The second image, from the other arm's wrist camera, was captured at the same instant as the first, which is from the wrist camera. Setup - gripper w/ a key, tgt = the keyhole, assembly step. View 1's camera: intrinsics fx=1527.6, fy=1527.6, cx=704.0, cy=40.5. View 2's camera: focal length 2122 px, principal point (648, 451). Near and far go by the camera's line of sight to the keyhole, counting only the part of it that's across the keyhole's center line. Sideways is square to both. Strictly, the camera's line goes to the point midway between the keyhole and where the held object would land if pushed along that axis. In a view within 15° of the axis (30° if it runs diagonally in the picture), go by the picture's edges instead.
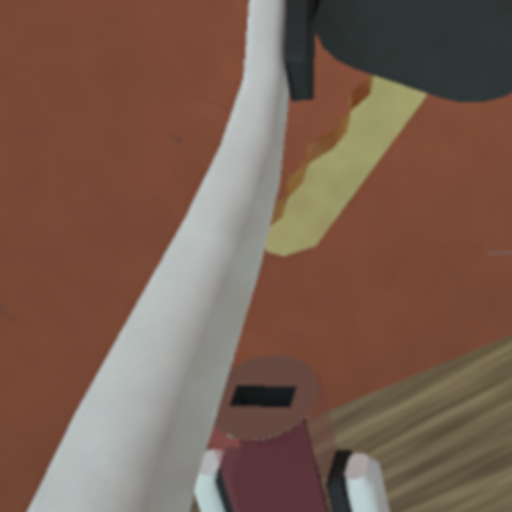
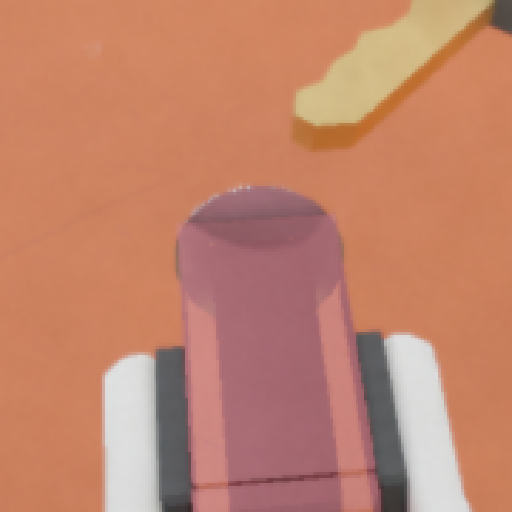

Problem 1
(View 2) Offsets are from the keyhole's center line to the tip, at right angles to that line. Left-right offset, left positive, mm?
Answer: -5 mm
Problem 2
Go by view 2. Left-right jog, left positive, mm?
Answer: 5 mm
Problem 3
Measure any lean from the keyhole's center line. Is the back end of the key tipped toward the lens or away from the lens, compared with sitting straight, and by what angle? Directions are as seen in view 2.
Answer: Away from the lens, 3°
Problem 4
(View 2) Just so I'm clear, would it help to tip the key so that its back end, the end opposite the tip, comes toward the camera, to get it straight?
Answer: Yes
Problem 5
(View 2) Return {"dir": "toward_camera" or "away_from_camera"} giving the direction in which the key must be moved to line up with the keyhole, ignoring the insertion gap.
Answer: {"dir": "toward_camera"}
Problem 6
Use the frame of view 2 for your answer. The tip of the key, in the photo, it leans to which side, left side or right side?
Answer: left
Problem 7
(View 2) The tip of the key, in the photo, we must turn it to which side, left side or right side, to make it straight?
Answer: right
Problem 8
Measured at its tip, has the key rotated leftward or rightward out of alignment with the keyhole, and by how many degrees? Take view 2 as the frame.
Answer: Leftward, 35°
